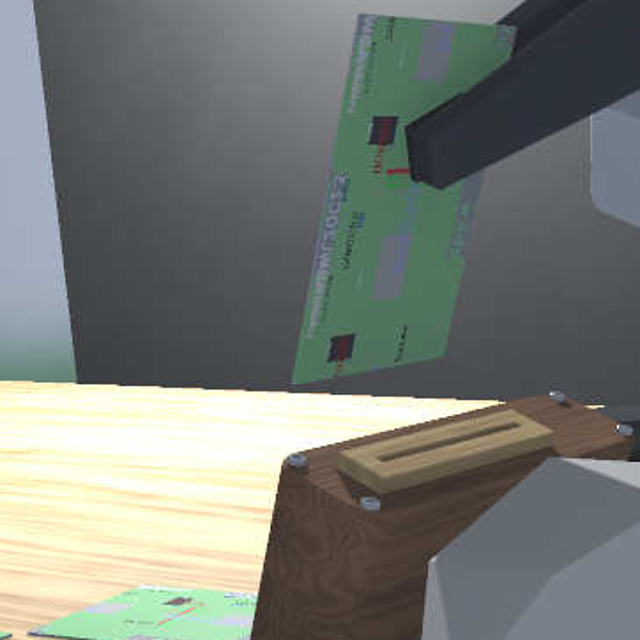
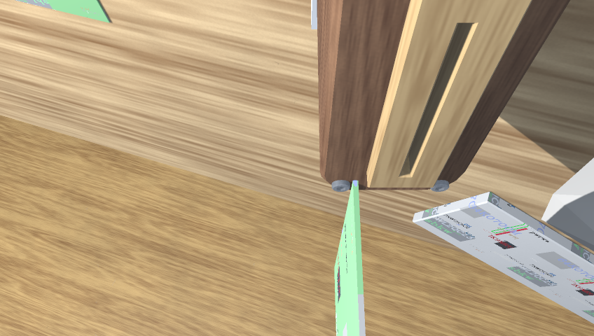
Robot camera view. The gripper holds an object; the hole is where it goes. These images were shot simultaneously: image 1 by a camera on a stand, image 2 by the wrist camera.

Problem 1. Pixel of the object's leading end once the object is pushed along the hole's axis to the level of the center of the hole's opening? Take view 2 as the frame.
(341, 161)
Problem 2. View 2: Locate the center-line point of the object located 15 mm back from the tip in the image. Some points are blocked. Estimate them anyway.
(346, 304)
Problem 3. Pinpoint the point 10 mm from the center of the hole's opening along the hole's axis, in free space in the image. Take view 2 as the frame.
(434, 165)
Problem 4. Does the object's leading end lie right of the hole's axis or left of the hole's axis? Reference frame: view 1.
left
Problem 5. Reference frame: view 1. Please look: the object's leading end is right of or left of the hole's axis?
left
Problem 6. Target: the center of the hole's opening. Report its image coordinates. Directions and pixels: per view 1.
(453, 440)
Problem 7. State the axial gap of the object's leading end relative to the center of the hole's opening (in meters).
0.0163 m
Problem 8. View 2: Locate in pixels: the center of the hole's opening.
(429, 117)
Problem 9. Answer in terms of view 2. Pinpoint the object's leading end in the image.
(343, 231)
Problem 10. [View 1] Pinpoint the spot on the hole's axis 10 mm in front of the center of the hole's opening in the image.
(461, 405)
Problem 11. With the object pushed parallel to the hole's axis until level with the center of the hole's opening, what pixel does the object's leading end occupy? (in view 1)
(359, 428)
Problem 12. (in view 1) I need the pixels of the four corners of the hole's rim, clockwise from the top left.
(376, 457), (514, 422), (521, 425), (383, 461)
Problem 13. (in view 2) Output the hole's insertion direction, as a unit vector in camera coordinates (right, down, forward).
[0.00, -0.91, 0.42]
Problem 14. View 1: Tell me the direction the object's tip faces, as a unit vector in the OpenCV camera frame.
[-0.24, 0.88, 0.41]
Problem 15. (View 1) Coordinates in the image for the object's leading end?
(371, 370)
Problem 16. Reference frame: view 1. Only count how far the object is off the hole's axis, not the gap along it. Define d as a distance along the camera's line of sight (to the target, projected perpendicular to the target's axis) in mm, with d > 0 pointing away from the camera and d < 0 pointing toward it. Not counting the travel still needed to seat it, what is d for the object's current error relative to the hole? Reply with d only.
-5.7
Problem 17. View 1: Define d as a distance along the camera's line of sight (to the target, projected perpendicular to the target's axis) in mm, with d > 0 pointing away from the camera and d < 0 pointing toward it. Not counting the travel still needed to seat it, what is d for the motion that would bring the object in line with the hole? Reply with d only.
5.7
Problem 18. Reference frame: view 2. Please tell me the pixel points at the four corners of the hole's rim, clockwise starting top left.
(458, 24), (475, 24), (410, 176), (400, 176)
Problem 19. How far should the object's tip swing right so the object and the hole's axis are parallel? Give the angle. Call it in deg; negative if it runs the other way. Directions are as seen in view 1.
0
